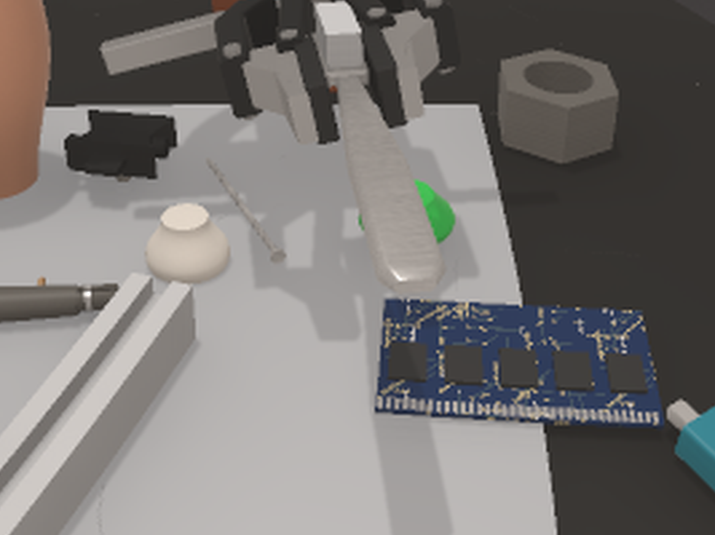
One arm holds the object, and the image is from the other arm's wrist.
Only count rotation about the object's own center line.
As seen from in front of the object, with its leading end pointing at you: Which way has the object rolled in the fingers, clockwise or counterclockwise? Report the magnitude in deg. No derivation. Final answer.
Clockwise, 10°
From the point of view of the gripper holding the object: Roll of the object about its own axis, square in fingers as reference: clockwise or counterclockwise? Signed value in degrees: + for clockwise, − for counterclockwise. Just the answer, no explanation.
-10
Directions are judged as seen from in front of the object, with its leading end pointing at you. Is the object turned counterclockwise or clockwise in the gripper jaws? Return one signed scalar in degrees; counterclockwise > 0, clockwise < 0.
-10
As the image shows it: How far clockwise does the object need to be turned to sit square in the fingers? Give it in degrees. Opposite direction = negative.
-10
